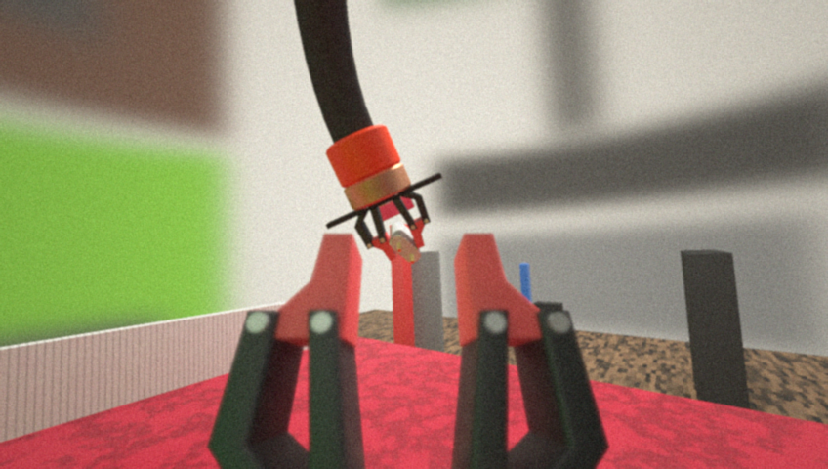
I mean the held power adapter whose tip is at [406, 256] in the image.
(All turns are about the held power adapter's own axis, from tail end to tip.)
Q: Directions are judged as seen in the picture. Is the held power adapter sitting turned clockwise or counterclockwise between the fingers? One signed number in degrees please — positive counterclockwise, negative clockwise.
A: 21.6
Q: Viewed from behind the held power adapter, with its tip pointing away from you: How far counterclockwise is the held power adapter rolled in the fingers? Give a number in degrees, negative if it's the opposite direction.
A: -21.6
